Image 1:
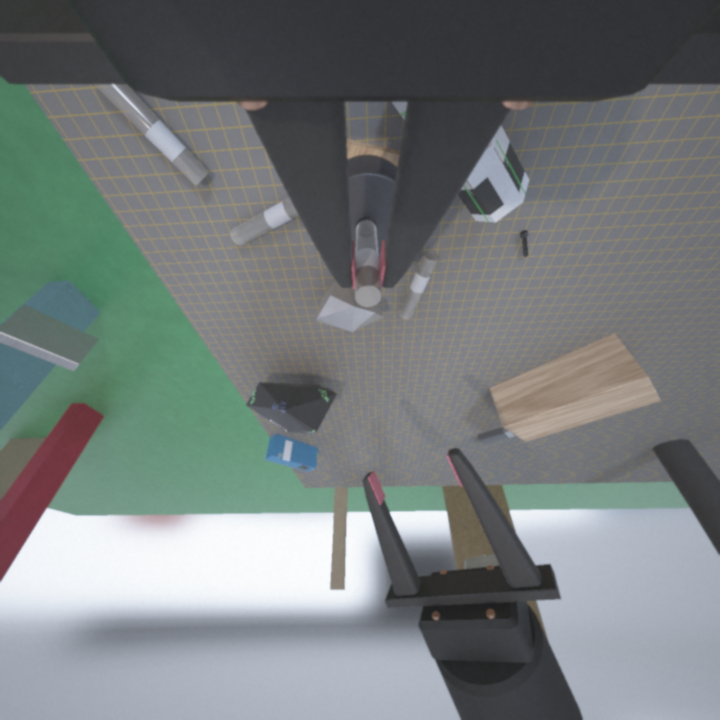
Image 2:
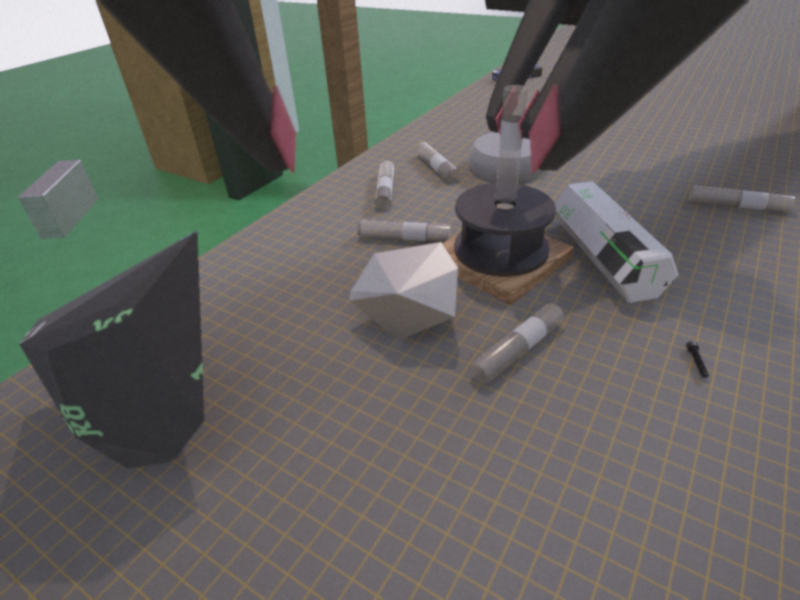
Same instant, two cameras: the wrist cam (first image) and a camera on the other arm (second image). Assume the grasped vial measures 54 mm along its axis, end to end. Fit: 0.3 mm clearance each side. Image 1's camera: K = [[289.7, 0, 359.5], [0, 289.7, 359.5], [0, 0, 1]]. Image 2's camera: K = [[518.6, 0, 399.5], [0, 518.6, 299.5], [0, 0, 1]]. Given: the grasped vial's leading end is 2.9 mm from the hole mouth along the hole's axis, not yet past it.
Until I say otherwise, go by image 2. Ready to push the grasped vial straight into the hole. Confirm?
Yes. It's lined up and straight, so guide it straight in.
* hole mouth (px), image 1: (366, 227)
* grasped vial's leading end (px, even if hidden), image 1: (366, 229)
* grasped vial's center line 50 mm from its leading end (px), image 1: (367, 290)
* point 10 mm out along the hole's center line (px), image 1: (366, 237)
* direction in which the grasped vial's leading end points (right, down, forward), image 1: [0.00, -0.77, 0.63]
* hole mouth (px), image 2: (505, 203)
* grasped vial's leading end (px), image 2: (505, 198)
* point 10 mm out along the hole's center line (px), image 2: (506, 185)
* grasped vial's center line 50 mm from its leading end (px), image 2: (515, 97)
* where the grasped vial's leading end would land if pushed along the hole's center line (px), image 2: (505, 203)
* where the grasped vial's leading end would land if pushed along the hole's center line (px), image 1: (366, 226)
